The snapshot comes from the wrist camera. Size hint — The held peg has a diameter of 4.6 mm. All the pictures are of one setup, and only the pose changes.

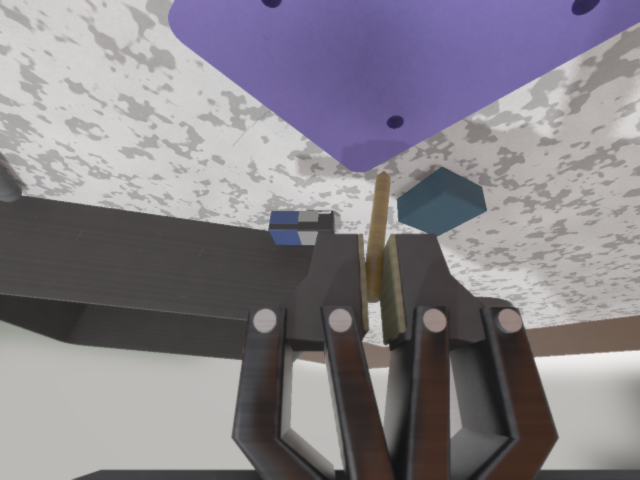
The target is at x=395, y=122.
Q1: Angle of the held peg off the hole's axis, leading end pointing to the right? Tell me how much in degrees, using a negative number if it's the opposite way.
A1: 5.8
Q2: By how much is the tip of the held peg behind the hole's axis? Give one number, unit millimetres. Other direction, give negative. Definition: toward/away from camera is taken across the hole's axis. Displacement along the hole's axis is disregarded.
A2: 10.3
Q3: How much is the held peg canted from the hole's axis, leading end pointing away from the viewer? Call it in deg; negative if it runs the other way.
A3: 5.8
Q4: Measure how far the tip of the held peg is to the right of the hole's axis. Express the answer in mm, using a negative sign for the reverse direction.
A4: -4.1

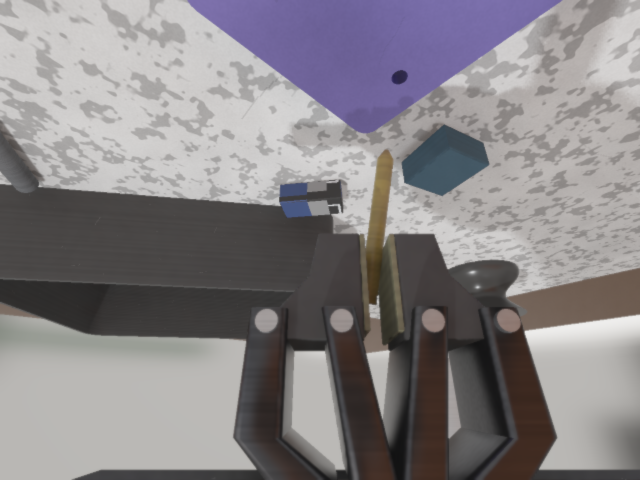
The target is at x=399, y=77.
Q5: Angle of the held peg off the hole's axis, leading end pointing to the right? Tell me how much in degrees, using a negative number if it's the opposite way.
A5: 12.9
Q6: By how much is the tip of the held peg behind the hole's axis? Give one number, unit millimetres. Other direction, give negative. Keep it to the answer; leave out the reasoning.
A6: 0.2
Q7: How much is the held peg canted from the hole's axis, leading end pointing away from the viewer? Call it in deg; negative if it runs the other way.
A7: -13.0
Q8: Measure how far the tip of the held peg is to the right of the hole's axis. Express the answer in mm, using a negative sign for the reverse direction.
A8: -6.5

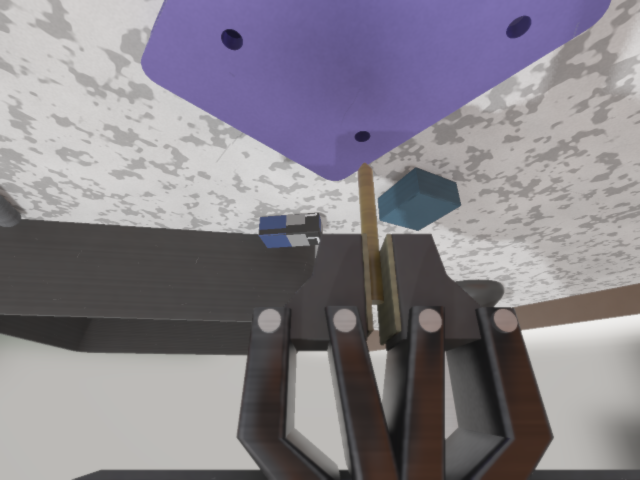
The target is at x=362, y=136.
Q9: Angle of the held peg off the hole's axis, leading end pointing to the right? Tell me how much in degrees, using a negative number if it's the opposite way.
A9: 0.0
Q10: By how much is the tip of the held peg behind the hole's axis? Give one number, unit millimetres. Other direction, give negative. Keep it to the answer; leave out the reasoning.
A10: 0.0
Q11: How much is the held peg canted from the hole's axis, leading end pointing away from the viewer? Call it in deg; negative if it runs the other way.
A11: 0.0
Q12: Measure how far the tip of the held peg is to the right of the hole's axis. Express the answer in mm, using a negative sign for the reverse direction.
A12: 0.0

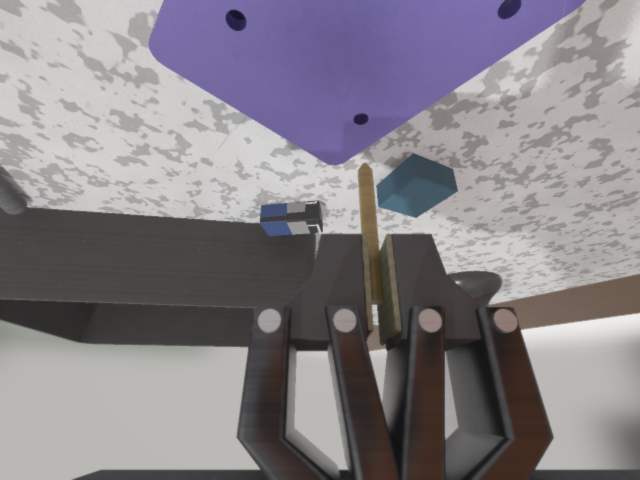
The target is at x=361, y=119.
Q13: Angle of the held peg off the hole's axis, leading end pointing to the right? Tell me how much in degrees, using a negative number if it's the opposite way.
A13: 0.0
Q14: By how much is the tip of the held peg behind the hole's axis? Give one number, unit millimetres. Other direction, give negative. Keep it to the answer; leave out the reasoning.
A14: -0.2
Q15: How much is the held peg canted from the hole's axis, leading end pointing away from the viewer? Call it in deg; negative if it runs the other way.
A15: 0.0
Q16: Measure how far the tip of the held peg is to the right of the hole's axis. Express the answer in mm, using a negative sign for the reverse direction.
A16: 0.0

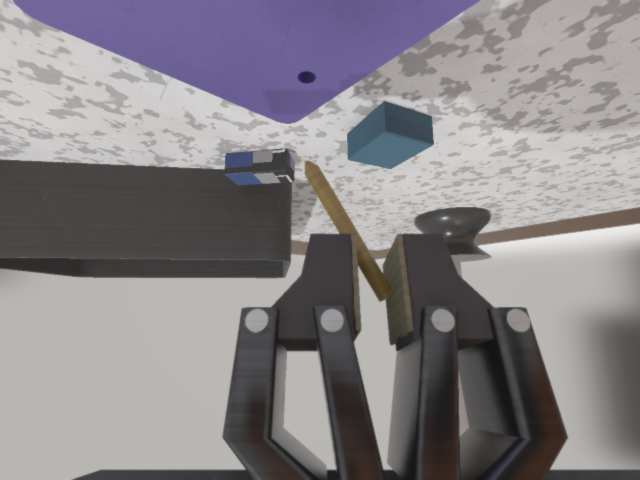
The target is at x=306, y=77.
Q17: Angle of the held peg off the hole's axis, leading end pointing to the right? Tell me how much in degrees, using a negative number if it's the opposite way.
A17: -29.1
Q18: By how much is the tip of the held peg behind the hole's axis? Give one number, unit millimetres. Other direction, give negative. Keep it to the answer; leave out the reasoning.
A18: 5.5
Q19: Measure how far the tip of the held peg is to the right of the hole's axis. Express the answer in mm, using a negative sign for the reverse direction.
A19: 0.1

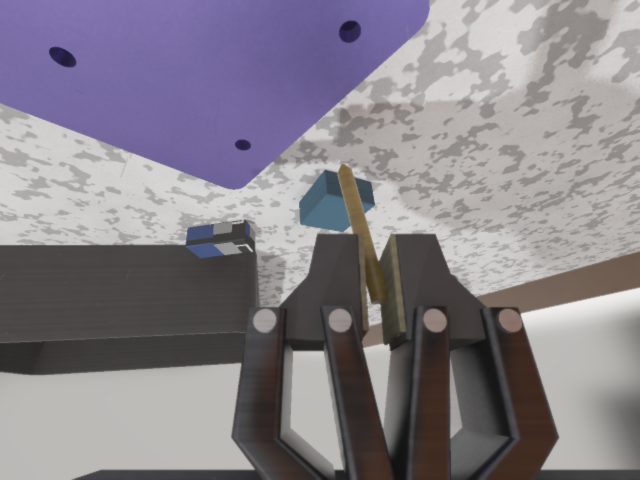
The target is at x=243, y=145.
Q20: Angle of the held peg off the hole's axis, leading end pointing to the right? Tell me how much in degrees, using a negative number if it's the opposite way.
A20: -6.7
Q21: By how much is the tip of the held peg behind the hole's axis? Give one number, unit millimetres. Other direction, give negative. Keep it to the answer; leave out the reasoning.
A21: -2.0
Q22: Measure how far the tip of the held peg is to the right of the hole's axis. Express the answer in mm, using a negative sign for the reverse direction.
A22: 30.3

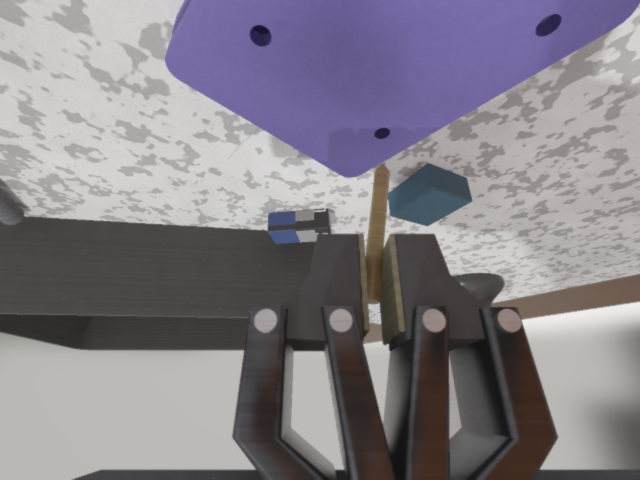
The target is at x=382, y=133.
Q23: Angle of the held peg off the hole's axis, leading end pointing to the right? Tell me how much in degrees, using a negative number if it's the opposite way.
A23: 9.3
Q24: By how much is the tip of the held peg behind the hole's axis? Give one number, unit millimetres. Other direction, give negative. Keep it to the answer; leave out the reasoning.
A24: 0.3
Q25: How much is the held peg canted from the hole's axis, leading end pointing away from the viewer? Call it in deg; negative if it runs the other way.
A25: 4.2
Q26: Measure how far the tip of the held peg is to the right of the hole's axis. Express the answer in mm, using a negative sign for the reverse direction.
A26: -1.0

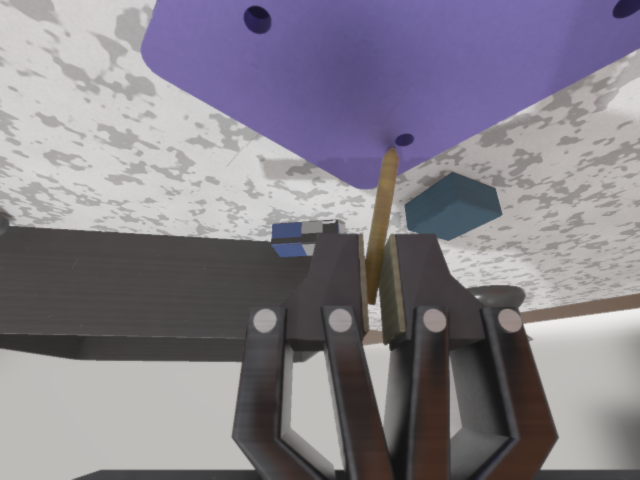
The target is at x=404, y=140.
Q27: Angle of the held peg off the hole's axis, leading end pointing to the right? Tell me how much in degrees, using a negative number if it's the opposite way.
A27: 15.4
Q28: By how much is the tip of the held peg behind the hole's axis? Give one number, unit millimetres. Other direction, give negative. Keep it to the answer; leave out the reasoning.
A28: 2.0
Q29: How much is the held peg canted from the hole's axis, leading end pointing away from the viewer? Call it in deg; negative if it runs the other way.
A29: -14.1
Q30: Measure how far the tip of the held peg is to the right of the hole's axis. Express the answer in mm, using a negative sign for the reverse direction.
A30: -3.4
